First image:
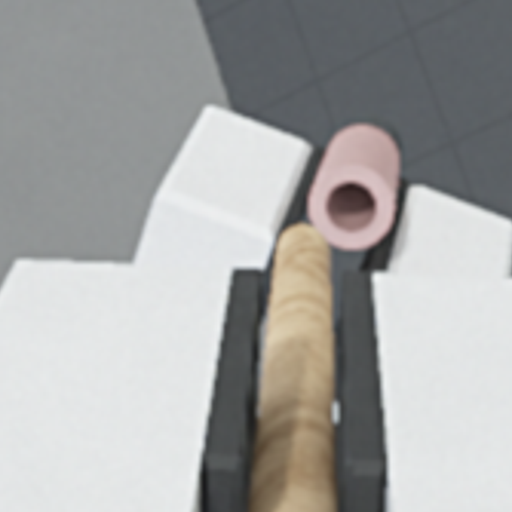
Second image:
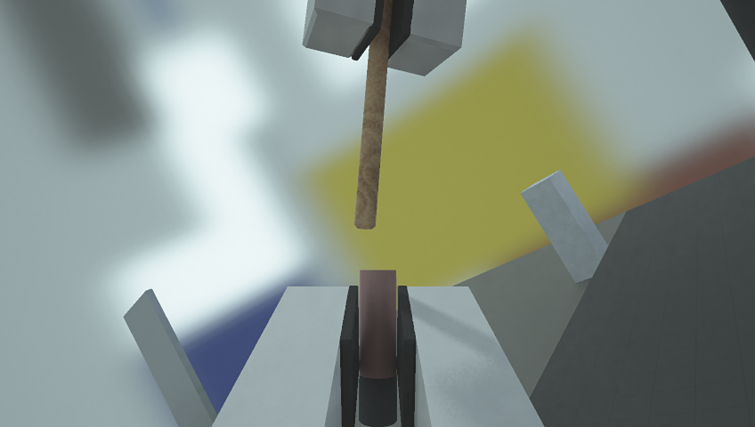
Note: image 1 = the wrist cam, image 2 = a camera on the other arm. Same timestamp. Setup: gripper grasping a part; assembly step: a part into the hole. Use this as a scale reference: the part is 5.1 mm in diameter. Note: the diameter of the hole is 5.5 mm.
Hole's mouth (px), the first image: x=351, y=206
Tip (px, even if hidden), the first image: x=303, y=249
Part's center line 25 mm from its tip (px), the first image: x=300, y=326
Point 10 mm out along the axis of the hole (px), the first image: x=345, y=229
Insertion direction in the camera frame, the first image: [0.07, -0.06, 1.00]
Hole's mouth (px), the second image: x=378, y=270
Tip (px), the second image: x=364, y=228
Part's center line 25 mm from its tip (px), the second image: x=372, y=127
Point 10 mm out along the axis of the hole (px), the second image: x=378, y=228
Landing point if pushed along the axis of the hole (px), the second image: x=364, y=270
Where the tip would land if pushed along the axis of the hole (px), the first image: x=311, y=225

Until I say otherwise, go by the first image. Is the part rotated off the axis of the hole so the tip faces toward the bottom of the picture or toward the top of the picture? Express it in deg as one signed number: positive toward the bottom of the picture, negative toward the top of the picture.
0.4

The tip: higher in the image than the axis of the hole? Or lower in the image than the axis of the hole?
Lower

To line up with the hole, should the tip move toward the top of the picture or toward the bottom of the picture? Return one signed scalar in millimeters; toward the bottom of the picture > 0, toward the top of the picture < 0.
-2

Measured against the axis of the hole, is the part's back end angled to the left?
No

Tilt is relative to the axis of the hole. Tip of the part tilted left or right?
Left
